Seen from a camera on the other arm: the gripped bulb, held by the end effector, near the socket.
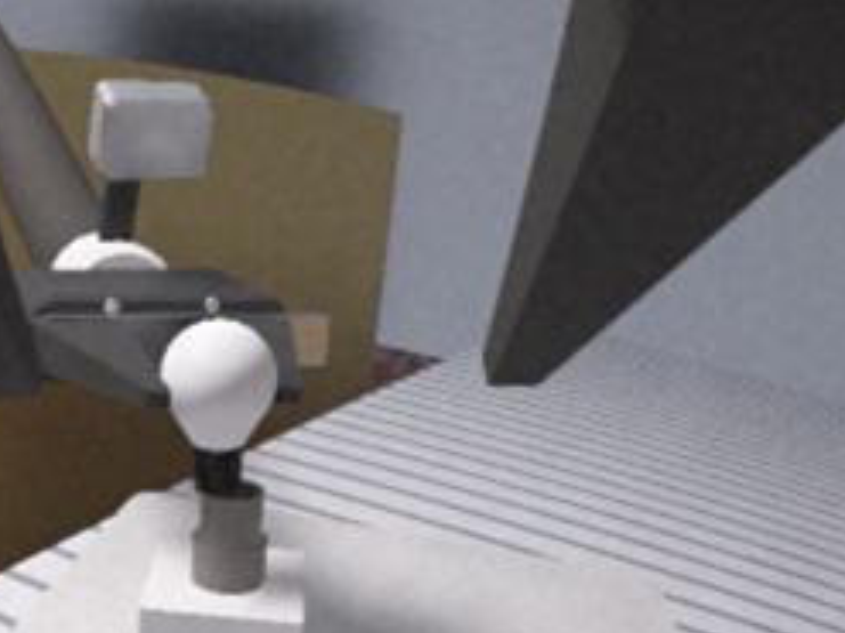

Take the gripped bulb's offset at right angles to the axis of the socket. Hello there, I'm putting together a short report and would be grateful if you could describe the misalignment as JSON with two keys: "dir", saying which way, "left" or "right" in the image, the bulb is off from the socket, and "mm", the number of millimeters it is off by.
{"dir": "left", "mm": 4.4}

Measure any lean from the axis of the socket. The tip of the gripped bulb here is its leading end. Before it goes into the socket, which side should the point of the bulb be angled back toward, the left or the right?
It should be angled back toward the left.

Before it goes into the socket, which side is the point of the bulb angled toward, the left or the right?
It's angled toward the right.
